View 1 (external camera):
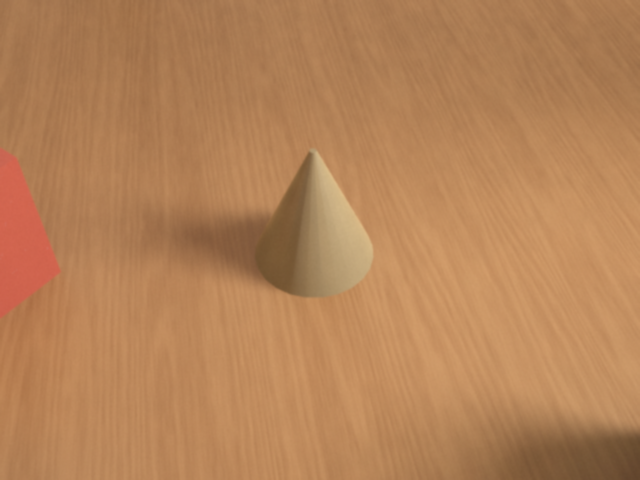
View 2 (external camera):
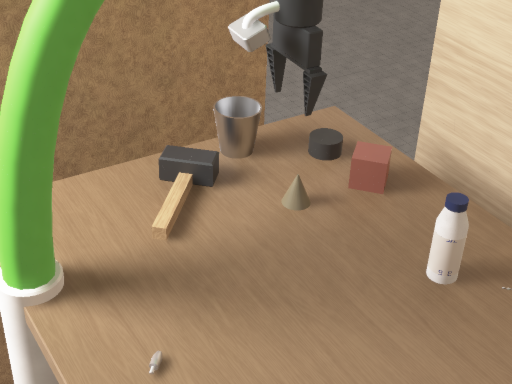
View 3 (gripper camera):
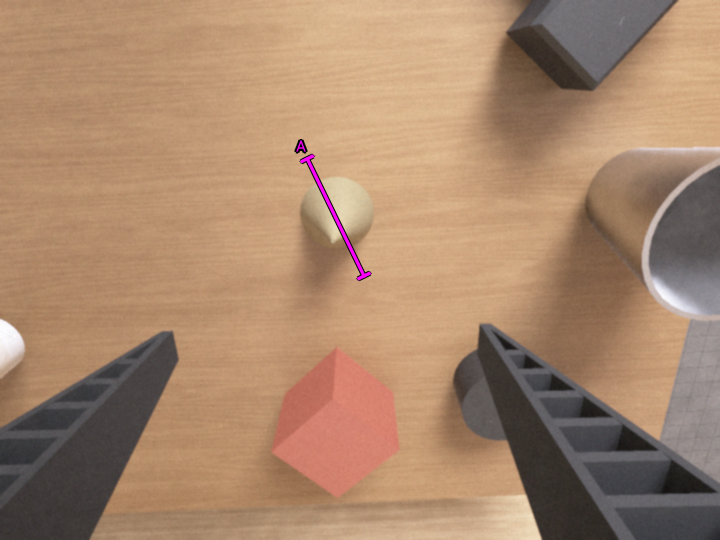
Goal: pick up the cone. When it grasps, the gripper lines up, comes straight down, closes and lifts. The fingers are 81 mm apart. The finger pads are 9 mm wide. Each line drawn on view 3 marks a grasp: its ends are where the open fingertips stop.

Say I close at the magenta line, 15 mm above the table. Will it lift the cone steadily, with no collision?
Yes

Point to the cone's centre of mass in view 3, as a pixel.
[336, 220]
